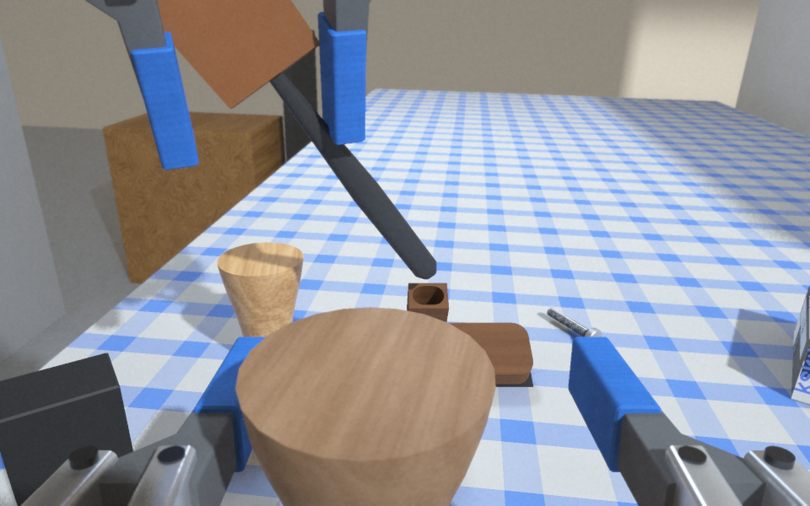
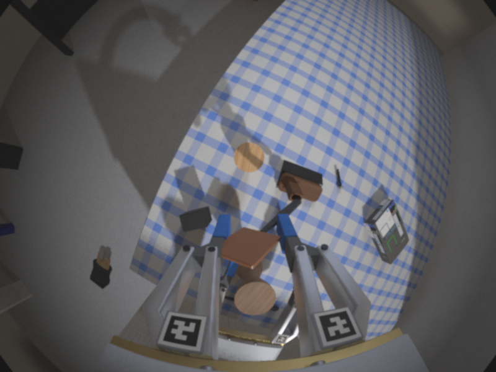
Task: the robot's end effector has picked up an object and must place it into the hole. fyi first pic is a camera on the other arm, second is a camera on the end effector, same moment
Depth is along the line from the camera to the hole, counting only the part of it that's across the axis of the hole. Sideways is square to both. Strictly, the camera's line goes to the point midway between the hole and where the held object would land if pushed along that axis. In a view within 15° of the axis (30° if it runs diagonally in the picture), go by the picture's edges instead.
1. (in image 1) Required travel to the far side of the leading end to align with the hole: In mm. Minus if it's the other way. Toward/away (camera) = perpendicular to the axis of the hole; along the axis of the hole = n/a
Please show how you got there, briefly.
Image 1: leading end at (429, 273), hole at (428, 295)
Image 2: leading end at (298, 200), hole at (296, 197)
Let g be the gap along the axis, d the offset away from image 1's camera, and s the offset to the right in image 1
s ≈ -0.3 mm
In image 1 it looks 8.1 mm out along the axis: 0.59 g + 0.81 d = 8.1
In image 2 it looks 4.2 mm out along the axis: 0.49 g - 0.56 d + 0.67 s = 4.2
Solving: g = 11.1 mm, d = 1.9 mm
Answer: -1.9
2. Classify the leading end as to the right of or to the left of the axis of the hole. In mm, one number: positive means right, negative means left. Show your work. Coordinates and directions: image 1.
Leading end at (429, 273), hole at (428, 295)
Gap along the axis ≈ 11.1 mm
Pushed straight in, it lands at (428, 291)
Its miss has a component of 0.8 px left
Scale that way ≈ 2.56 px/mm
Offset = 0.8 / 2.56 = 0.3 mm
Answer: -0.3
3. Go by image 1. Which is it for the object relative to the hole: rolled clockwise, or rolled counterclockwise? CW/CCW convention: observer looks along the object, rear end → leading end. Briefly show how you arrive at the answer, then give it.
Across its leading end, its midline runs from (423, 278) to (436, 269)
Matched to the hole, that would run from (423, 276) to (436, 271)
So it's rolled about 21° counterclockwise
Answer: counterclockwise
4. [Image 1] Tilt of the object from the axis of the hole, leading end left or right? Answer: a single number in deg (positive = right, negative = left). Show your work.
Leading end at (429, 273)
50 mm back along its center line: (361, 186)
If it were straight, that would be at (440, 175)
The difference has a component of 78.1 px left
At about 3.15 px/mm, that's 78.1 / 3.15 = 24.8 mm
Its rear end leans asin(24.8 / 50) = 30° that way, so its leading end points right
Answer: 30
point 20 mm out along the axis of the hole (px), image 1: (431, 263)
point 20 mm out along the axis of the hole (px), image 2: (299, 206)
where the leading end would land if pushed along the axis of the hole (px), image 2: (296, 196)
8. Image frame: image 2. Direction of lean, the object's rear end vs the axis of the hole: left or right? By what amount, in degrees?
left, 20°
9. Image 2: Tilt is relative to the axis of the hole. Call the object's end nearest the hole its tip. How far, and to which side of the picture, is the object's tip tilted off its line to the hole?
20° to the right
